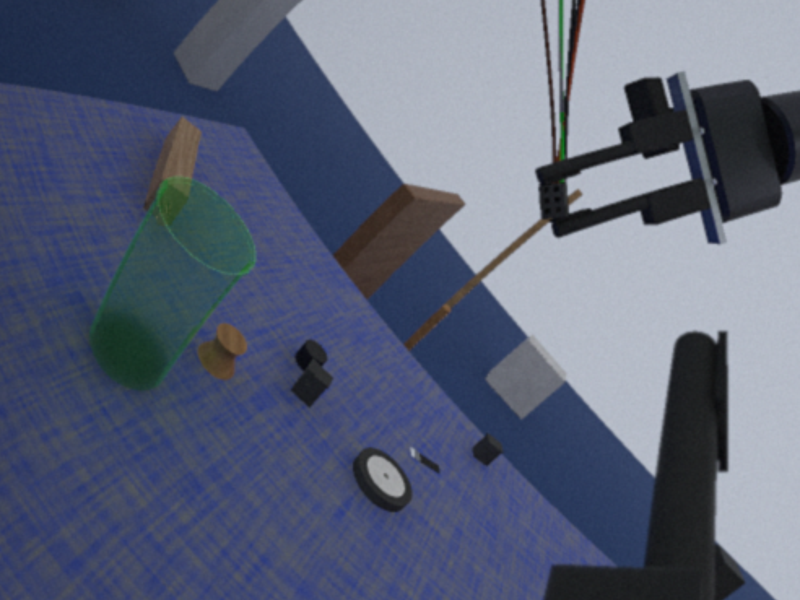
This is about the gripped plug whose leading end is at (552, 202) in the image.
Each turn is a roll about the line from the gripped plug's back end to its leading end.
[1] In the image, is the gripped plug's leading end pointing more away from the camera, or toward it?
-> toward
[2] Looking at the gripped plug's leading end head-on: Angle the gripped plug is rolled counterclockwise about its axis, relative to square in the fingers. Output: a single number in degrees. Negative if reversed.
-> -11
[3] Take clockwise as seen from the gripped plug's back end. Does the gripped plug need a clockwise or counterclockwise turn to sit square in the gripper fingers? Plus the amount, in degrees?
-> 11 degrees clockwise
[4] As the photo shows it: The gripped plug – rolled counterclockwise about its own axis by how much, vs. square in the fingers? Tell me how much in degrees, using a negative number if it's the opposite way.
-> -11
